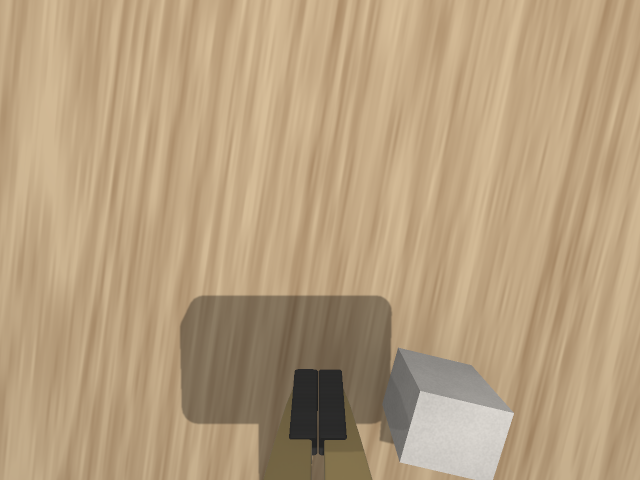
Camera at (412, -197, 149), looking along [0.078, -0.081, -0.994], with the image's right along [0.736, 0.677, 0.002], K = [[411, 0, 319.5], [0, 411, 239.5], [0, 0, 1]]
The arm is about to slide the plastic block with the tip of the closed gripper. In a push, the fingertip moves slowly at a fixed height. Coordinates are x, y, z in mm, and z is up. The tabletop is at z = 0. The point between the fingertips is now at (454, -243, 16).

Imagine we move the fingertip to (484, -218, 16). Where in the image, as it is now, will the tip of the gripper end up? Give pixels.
(434, 383)

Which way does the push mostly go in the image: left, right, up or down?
right

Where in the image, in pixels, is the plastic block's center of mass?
(439, 408)

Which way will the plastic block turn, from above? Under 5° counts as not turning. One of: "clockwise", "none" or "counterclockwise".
clockwise
